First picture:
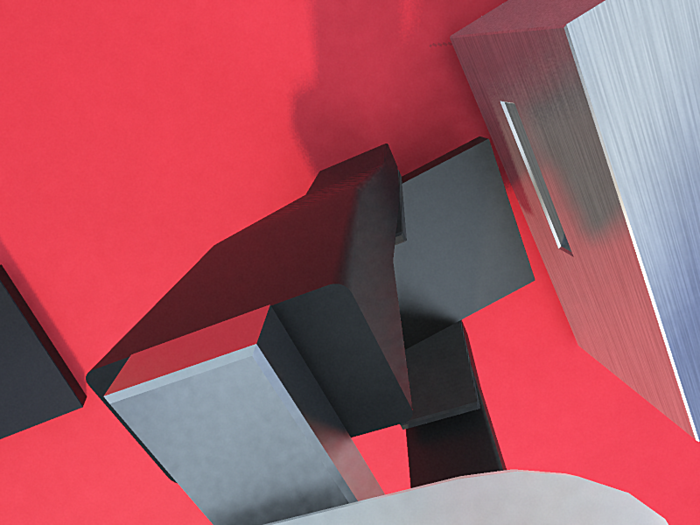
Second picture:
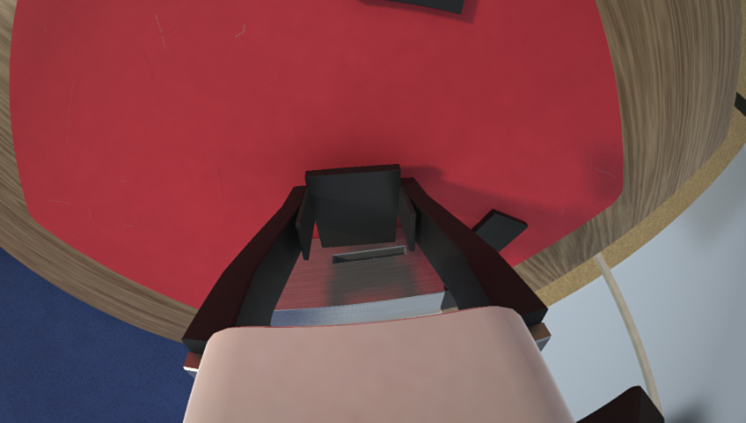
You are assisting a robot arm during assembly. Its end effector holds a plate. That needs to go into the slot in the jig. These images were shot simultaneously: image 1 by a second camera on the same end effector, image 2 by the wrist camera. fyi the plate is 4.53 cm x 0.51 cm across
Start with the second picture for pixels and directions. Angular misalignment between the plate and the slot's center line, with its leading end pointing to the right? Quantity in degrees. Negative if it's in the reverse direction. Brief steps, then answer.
Leading end at (358, 242)
50 mm back along its center line: (353, 180)
If it were straight, that would be at (345, 181)
The difference has a component of 8.0 px to the right
At about 2.06 px/mm, that's 8.0 / 2.06 = 3.9 mm
Its rear end leans asin(3.9 / 50) = 4° that way, so its leading end points to the left
Answer: -4

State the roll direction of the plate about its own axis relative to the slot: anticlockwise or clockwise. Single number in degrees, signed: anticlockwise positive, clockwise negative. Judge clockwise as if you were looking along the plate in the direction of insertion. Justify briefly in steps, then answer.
Across its leading end, its midline runs from (322, 244) to (394, 238)
Matched to the slot, that would run from (322, 244) to (394, 238)
So it's rolled about 0°
Answer: 0

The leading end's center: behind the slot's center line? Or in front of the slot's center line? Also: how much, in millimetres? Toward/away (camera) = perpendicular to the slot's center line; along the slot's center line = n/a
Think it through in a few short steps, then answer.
The second picture: leading end at (358, 242), slot at (369, 254)
The first picture: leading end at (509, 211), slot at (538, 182)
Let g be the gap along the axis, d the offset away from the second picture's camera, and s the offset to the right in the second picture
s ≈ -4.9 mm
In the second picture it looks 8.9 mm out along the axis: 0.55 g + 0.83 d + 0.02 s = 8.9
In the first picture it looks 10.4 mm out along the axis: 0.93 g + 0.33 d - 0.14 s = 10.4
Solving: g = 8.6 mm, d = 5.1 mm
Answer: behind, 5.1 mm

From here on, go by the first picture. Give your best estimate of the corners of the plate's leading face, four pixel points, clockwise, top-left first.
(480, 135), (489, 138), (535, 280), (526, 273)

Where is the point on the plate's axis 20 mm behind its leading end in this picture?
(445, 244)

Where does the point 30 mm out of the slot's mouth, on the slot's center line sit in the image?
(442, 242)

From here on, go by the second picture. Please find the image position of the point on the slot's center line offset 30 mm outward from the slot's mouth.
(363, 224)

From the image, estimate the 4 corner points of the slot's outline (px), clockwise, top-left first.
(333, 255), (404, 246), (405, 253), (333, 263)

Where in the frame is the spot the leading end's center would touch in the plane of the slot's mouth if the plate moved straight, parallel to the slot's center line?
(360, 249)

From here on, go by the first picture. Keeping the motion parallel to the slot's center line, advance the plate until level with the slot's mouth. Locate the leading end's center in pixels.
(535, 195)
